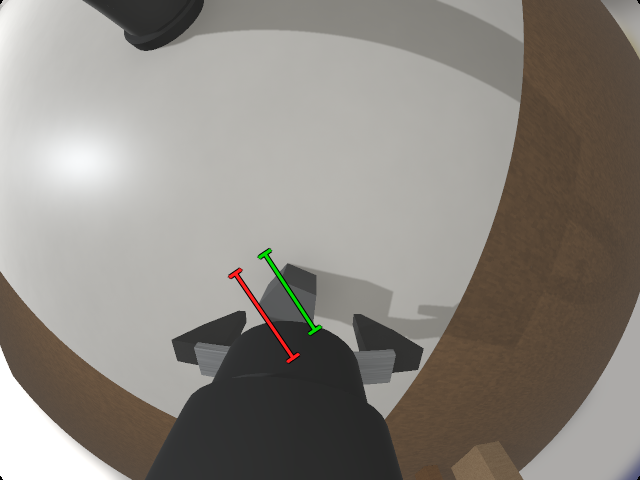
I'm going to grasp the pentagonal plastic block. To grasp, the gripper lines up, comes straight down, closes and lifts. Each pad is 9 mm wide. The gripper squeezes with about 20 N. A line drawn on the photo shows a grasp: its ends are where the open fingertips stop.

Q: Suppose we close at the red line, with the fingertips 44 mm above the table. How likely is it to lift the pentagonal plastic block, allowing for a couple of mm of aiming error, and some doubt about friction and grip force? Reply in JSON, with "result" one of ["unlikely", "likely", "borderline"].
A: {"result": "unlikely"}

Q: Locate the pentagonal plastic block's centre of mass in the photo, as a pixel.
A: (291, 297)
